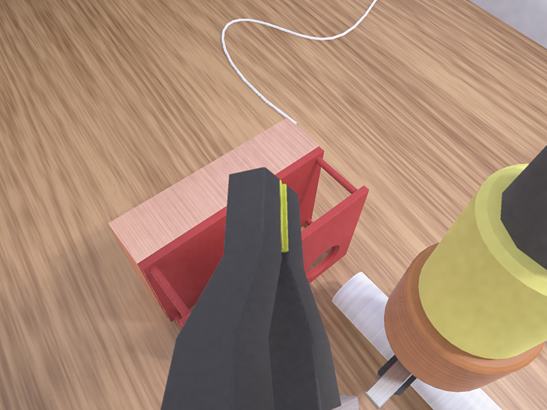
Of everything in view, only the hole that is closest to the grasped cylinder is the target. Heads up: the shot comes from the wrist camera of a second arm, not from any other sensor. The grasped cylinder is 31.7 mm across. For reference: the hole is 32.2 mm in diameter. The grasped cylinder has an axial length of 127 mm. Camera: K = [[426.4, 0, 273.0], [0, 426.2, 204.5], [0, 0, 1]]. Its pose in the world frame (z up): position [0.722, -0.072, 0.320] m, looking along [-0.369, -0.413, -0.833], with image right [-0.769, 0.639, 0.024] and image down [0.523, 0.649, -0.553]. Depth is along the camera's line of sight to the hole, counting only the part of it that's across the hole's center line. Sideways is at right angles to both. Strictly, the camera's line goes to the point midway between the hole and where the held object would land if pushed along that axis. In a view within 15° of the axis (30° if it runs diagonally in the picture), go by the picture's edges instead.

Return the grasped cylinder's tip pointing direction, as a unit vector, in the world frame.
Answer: [0.00, -1.00, 0.00]
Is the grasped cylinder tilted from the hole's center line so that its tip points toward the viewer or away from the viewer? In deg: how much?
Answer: 0.0 degrees
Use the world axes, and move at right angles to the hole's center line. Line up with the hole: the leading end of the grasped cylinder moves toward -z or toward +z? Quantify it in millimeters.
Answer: 0.1 mm -z
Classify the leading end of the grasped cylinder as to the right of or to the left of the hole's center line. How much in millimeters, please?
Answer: 0.1 mm right
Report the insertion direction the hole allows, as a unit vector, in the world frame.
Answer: [0.00, -1.00, 0.00]
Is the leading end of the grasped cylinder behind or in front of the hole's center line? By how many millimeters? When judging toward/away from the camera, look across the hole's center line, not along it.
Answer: Can't tell exactly from this view: probably between 5.0 mm in front and 9.0 mm behind. A closer look or another angle would help.
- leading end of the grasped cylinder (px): [347, 287]
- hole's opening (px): [322, 262]
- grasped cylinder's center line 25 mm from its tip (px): [371, 312]
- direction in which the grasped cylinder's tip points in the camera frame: [-0.64, -0.65, 0.41]
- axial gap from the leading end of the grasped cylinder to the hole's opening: 26.8 mm
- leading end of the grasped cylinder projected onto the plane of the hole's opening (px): [322, 261]
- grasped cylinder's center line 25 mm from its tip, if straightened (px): [371, 312]
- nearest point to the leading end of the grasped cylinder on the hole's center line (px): [347, 287]
